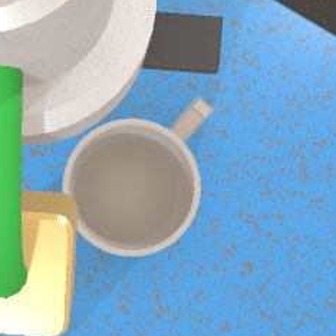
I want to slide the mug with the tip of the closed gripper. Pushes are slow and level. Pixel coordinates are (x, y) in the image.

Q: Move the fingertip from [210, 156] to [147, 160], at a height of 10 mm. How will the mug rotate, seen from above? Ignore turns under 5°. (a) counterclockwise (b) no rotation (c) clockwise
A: a
